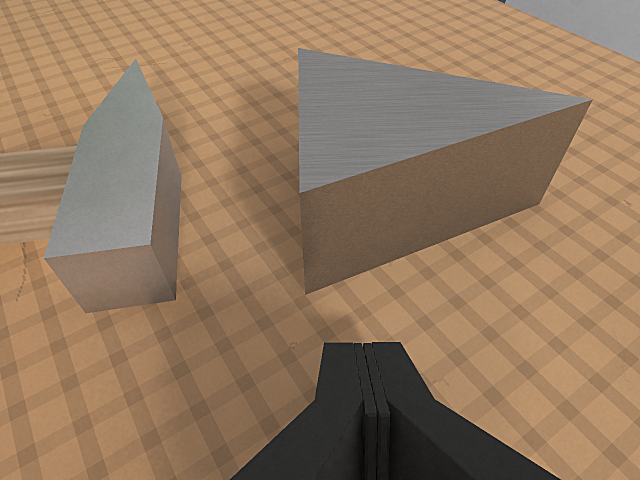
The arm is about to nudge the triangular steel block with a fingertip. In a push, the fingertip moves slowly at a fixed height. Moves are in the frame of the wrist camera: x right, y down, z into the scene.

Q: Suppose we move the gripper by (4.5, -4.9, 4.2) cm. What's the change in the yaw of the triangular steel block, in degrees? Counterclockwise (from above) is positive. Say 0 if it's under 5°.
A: 18

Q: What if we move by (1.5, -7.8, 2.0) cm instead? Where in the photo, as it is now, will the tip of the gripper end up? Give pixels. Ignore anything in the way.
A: (406, 97)
